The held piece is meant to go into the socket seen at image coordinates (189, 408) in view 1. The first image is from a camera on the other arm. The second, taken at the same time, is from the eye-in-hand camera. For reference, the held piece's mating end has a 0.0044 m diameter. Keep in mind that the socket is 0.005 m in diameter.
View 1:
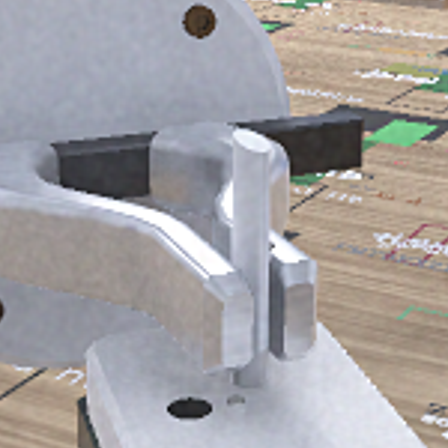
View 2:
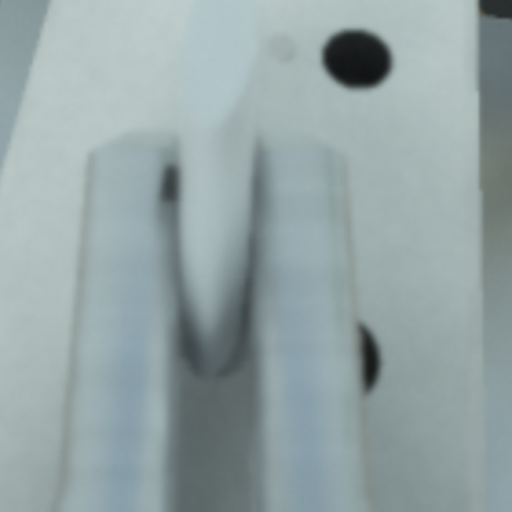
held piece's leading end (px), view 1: [248, 379]
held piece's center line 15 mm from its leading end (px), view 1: [250, 256]
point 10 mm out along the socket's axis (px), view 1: [189, 326]
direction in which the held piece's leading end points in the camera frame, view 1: [-0.03, 0.95, 0.31]
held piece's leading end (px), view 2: [215, 339]
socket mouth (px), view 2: [337, 357]
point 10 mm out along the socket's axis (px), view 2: [349, 272]
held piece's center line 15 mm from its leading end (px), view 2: [216, 200]
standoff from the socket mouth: 2.1 mm
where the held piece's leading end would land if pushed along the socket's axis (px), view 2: [214, 355]
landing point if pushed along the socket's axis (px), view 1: [248, 396]

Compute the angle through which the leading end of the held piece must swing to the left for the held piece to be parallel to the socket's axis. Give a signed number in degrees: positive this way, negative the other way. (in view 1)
0

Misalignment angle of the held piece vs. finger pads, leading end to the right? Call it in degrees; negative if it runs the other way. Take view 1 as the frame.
0

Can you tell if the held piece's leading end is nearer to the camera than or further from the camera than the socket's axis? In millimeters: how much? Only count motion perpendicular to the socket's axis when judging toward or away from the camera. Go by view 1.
2.8 mm further

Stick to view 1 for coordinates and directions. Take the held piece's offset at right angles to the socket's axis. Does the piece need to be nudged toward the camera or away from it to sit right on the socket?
Toward it
